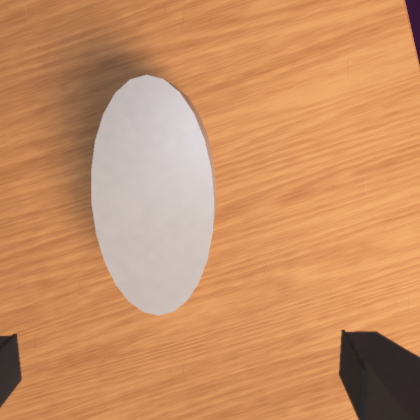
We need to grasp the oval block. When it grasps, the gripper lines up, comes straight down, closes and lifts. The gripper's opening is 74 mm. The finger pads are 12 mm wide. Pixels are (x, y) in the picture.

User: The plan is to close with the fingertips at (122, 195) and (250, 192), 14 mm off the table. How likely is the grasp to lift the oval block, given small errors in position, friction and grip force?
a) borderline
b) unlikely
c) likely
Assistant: b
